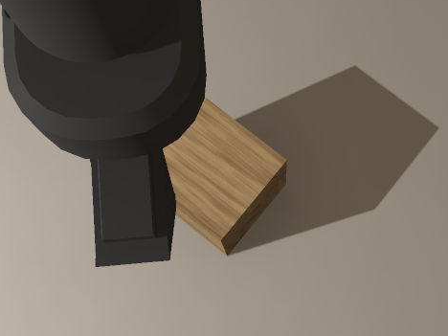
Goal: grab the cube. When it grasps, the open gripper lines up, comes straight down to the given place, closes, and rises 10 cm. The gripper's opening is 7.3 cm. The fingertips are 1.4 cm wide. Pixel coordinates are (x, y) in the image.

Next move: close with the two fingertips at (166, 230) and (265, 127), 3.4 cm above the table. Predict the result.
It's held firmly, and lifts cleanly.
